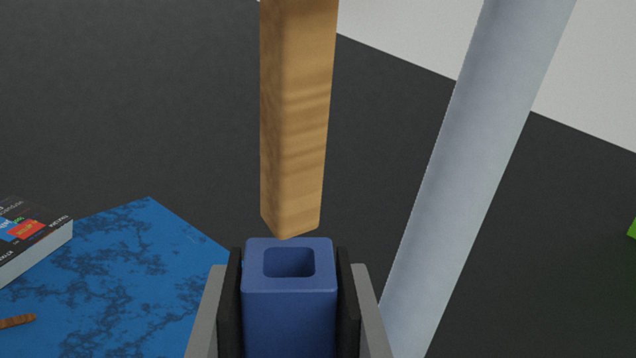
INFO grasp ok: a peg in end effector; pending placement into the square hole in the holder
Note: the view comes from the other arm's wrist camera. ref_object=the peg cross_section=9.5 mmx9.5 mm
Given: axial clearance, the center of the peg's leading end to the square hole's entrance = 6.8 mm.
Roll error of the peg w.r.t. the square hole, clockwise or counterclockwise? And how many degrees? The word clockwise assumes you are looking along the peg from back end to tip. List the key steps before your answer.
Across its tip, its midline runs from (270, 227) to (307, 214)
Matched to the square hole, that would run from (268, 220) to (309, 221)
So it's rolled about 27° counterclockwise
Final answer: 27 degrees counterclockwise

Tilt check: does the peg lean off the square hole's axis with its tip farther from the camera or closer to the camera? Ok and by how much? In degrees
13 degrees farther

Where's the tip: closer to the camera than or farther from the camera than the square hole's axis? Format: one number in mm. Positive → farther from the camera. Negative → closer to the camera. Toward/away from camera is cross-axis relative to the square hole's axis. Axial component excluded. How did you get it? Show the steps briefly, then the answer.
Tip at (289, 220), square hole at (289, 261)
Gap along the axis ≈ 6.8 mm
Pushed straight in, it lands at (289, 249)
Its miss has a component of 12.6 px farther from the camera
Scale that way ≈ 2.87 px/mm
Offset = 12.6 / 2.87 = 4.4 mm
Final answer: 4.4

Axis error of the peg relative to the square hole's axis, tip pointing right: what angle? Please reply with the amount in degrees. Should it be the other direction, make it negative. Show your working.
Tip at (289, 220)
30 mm back along its center line: (294, 92)
If it were straight, that would be at (289, 75)
The difference has a component of 5.4 px right
At about 5.84 px/mm, that's 5.4 / 5.84 = 0.9 mm
Its back end leans asin(0.9 / 30) = 2° that way, so its tip points left
Final answer: -2

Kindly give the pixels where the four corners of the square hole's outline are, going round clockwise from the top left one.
(264, 247), (313, 246), (316, 277), (262, 277)

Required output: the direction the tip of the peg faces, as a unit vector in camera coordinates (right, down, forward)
[-0.06, 0.76, 0.65]

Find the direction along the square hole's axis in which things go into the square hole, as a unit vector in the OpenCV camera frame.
[-0.02, 0.89, 0.46]
